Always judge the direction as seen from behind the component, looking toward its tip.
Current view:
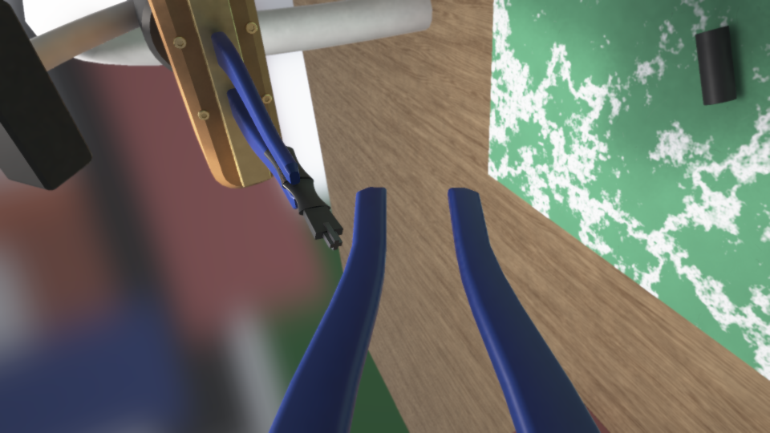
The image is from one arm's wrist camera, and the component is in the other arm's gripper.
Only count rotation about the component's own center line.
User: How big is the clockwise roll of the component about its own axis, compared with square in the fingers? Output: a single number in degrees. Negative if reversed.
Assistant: -14
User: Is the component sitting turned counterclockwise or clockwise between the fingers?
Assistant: counterclockwise
